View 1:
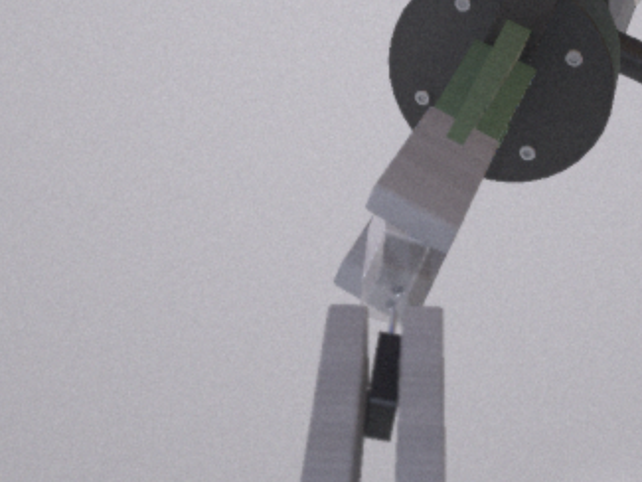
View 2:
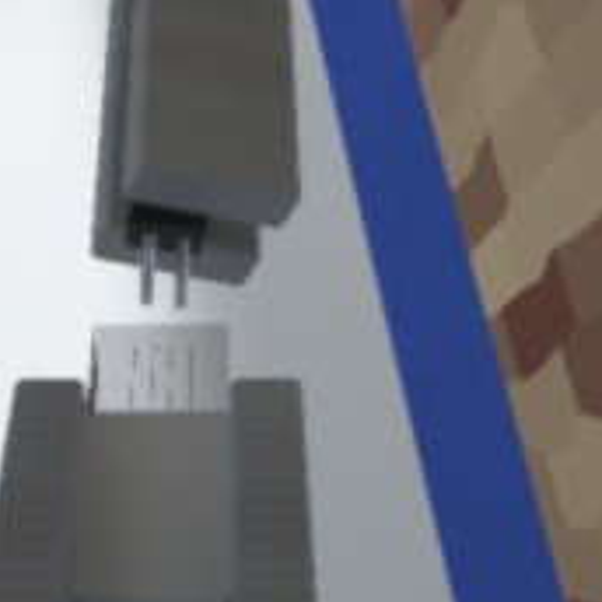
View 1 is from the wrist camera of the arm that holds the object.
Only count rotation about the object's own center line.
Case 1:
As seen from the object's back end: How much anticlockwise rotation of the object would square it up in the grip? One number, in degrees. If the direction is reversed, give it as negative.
8
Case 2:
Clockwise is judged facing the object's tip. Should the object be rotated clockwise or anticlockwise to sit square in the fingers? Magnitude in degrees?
clockwise, 8°
